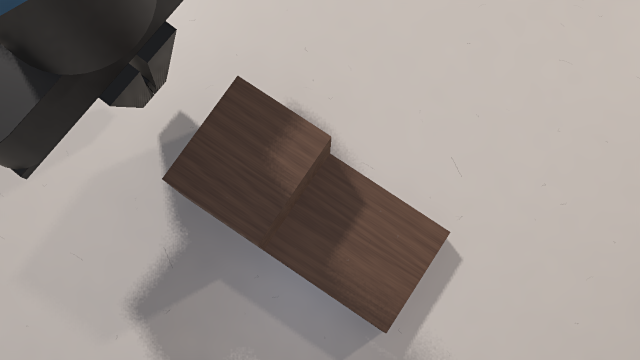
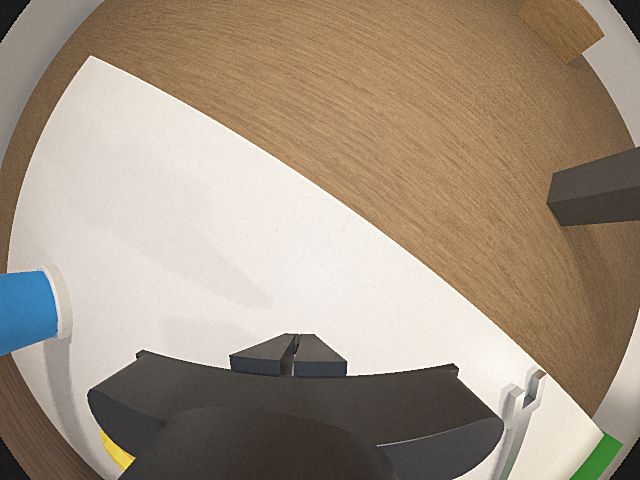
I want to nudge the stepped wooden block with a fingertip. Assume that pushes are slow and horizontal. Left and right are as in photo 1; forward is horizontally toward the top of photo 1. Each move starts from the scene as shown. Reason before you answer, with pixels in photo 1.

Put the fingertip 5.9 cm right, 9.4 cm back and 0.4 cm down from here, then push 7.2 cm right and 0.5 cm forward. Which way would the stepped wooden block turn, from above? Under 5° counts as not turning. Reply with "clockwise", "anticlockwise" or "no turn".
Center of mass: [285, 191]
Path: [268, 288] to [422, 276]
Looking along the push, its line passes 4.4 cm right of the center of mass.
Pushing on the right turns it counterclockwise.
Answer: anticlockwise

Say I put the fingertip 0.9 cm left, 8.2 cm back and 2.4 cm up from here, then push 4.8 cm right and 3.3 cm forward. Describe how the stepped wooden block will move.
Center of mass: [285, 191]
Path: [104, 257] to [218, 180]
Looking along the push, its line passes 1.7 cm left of the center of mass.
Pushing on the left turns it clockwise.
Answer: It slides, and turns clockwise by about 15° (seen from above).

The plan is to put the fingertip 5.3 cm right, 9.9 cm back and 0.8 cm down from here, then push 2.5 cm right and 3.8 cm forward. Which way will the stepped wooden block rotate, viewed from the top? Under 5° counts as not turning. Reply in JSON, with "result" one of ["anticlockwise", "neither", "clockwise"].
Center of mass: [285, 191]
Path: [255, 298] to [309, 219]
Looking along the push, its line passes 1.6 cm right of the center of mass.
Pushing on the right turns it counterclockwise.
Answer: {"result": "anticlockwise"}
